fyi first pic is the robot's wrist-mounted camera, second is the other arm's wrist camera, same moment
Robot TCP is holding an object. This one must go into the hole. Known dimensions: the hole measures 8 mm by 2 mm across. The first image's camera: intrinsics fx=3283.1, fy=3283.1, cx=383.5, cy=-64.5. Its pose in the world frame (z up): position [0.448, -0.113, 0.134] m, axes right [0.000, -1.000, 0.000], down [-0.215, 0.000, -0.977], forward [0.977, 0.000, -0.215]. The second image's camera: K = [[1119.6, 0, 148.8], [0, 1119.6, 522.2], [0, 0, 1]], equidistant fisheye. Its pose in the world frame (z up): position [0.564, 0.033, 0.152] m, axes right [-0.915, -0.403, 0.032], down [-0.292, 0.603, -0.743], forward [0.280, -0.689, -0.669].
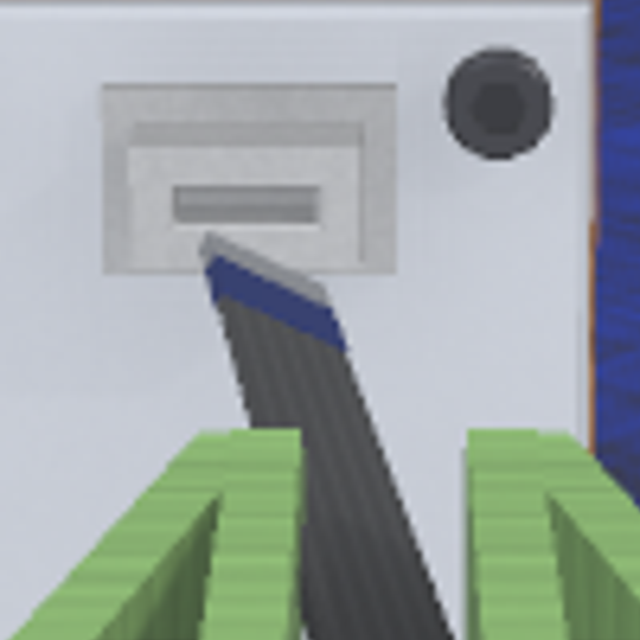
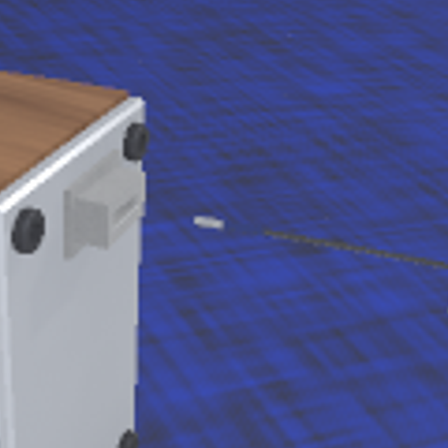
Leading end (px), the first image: (261, 267)
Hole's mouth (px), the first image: (246, 207)
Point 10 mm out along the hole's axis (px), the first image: (238, 263)
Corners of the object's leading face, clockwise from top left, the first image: (208, 230), (324, 285), (314, 303), (198, 249)
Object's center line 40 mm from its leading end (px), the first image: (359, 566)
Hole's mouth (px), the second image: (126, 209)
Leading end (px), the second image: (199, 221)
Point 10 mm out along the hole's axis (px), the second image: (189, 223)
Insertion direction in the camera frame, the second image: [-0.91, -0.29, 0.28]
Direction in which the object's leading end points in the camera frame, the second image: [-0.96, -0.21, 0.18]
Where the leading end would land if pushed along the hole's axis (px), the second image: (130, 205)
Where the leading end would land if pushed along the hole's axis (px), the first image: (268, 206)
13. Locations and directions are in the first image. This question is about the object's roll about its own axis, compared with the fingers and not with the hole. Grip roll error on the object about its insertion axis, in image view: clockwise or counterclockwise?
clockwise
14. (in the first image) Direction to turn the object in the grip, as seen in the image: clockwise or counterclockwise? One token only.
counterclockwise
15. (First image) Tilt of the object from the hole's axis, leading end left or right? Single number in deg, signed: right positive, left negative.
-8
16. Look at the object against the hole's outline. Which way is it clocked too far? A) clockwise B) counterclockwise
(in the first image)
A
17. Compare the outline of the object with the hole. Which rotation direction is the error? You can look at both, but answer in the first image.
Clockwise
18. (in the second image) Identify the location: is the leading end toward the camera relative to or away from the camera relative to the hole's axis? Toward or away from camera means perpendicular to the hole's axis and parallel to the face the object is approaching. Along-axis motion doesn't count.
Away
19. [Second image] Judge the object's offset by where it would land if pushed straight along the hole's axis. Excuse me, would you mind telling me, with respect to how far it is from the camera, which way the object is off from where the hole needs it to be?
Too far from the camera
